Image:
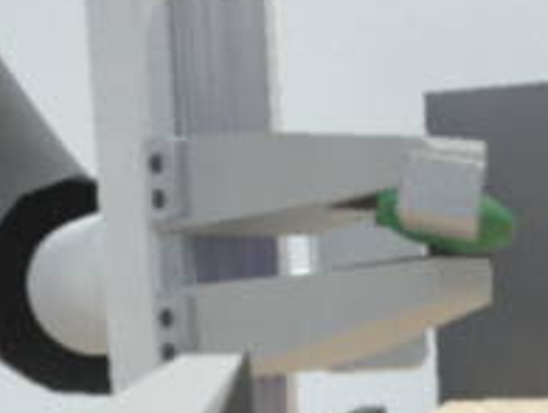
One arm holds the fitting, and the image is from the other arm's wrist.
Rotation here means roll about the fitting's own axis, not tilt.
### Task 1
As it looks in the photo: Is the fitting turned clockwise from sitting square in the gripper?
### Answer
yes

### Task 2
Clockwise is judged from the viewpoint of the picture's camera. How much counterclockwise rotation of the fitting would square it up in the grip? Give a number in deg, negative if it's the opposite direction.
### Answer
13

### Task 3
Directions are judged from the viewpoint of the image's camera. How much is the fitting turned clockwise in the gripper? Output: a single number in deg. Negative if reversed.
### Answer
13

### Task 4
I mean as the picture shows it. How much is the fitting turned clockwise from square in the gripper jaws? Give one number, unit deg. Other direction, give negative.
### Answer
13
